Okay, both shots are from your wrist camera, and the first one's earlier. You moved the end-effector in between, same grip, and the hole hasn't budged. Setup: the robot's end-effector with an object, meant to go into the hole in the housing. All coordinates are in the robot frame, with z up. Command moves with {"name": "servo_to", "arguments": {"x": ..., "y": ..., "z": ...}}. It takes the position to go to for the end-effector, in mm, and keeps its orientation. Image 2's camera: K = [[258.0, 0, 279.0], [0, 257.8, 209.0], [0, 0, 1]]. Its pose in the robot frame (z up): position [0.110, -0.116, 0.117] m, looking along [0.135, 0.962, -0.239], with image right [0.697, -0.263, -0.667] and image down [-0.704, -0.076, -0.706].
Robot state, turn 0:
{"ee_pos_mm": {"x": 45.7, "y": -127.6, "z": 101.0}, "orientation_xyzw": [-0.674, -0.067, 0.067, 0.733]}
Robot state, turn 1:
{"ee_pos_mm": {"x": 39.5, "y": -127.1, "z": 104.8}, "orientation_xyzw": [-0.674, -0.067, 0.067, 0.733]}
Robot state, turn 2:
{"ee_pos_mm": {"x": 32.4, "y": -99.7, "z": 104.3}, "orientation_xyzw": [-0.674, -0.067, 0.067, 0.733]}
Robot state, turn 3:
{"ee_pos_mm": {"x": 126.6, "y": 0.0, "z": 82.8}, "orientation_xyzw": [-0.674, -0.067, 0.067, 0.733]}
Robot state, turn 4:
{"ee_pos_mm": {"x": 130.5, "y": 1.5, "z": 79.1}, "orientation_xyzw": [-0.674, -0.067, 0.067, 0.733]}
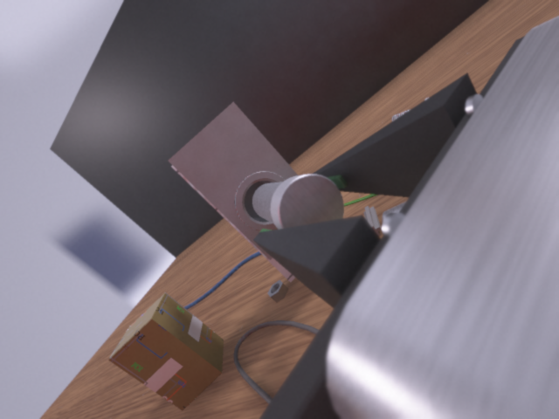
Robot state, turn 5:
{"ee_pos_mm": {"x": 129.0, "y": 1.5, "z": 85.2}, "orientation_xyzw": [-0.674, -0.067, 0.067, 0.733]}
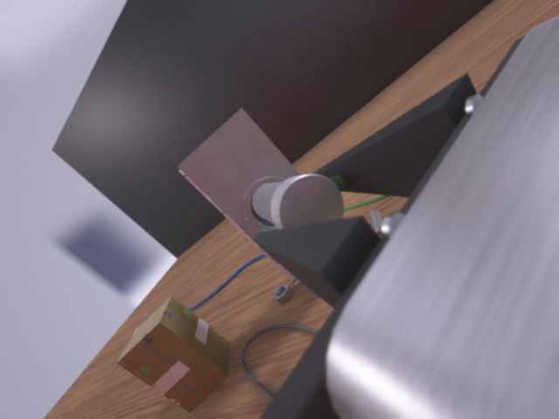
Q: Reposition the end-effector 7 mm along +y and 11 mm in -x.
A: {"name": "servo_to", "arguments": {"x": 118.0, "y": 8.5, "z": 85.2}}
